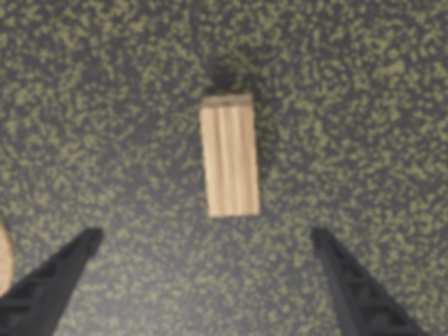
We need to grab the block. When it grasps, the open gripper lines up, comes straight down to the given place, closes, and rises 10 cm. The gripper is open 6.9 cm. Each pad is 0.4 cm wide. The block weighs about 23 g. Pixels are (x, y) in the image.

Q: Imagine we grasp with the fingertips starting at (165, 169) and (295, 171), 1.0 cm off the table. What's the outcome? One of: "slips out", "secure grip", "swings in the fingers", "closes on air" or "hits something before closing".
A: secure grip
